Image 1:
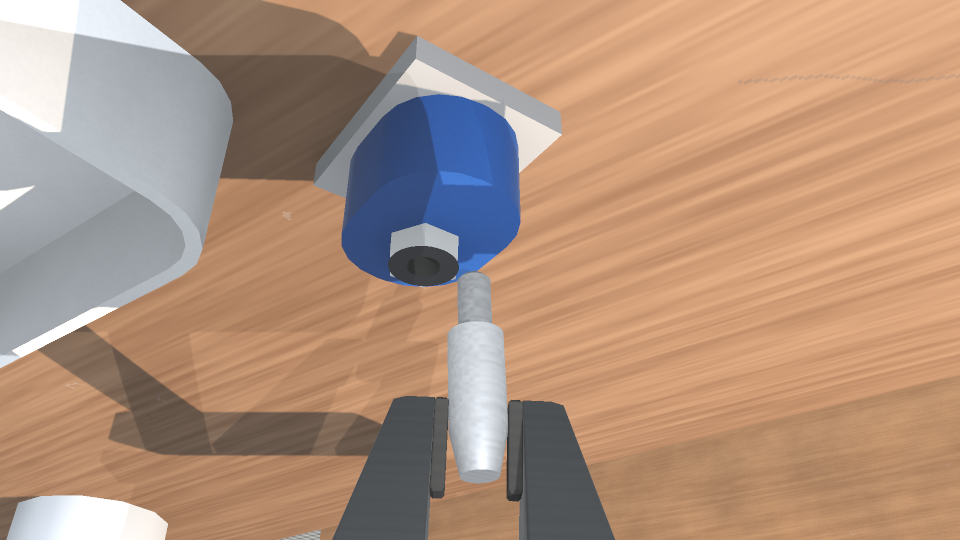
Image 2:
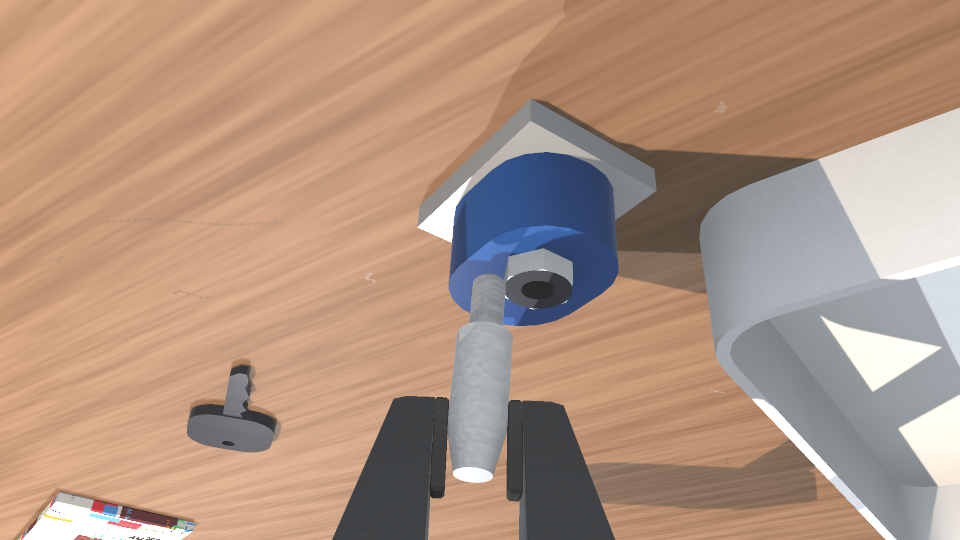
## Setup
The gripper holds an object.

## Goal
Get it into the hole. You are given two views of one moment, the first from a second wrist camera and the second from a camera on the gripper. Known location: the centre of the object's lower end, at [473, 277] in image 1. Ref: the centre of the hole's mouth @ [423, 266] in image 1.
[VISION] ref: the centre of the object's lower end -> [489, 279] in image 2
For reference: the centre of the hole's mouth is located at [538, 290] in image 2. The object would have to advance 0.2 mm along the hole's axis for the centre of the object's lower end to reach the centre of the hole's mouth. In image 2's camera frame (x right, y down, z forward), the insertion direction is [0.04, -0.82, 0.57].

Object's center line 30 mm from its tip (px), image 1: [479, 449]
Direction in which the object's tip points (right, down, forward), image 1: [-0.03, -0.83, 0.55]
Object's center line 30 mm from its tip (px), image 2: [475, 448]
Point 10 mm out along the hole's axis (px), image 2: [537, 341]
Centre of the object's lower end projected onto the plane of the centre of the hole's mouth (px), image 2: [489, 278]
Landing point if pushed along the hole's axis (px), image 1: [473, 276]
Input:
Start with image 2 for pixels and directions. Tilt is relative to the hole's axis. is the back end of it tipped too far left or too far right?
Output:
left
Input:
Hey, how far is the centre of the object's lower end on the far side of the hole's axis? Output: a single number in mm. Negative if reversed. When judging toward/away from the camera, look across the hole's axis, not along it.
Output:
-3
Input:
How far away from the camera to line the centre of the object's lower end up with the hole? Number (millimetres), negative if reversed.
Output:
+3
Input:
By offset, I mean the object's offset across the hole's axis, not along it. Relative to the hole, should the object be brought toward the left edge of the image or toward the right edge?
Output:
It should be brought toward the right edge.
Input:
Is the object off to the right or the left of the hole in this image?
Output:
The left
